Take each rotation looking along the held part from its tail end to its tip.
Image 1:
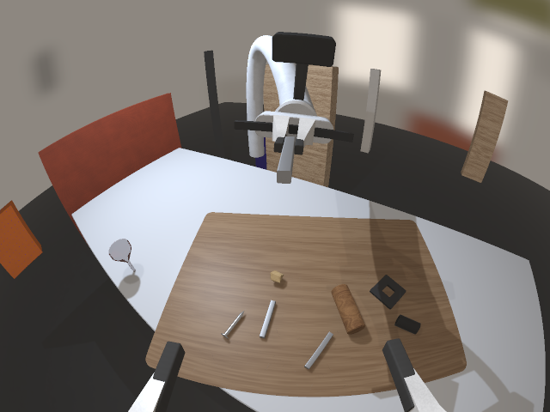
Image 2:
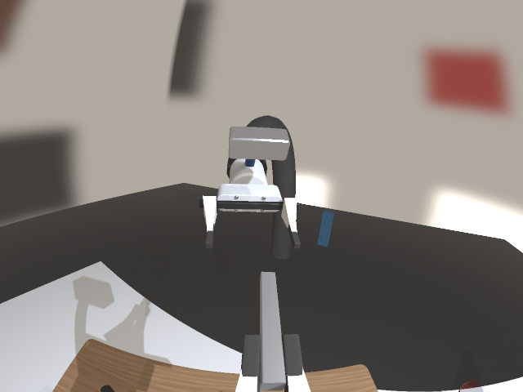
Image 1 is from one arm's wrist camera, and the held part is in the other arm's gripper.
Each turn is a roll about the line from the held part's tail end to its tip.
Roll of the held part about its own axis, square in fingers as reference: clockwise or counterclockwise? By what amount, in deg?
4.5° clockwise

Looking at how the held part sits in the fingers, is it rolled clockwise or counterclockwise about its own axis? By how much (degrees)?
4.5° clockwise
